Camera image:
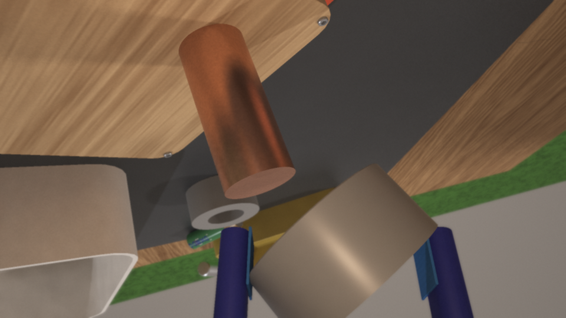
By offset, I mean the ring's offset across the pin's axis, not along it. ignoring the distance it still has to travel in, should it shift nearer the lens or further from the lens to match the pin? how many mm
further from the lens, 8 mm
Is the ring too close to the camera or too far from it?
Too close
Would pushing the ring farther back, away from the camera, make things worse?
No
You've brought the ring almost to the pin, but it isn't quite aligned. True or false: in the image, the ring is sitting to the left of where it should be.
False
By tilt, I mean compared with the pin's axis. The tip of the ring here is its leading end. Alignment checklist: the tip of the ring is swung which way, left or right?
left
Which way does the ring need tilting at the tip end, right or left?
Right
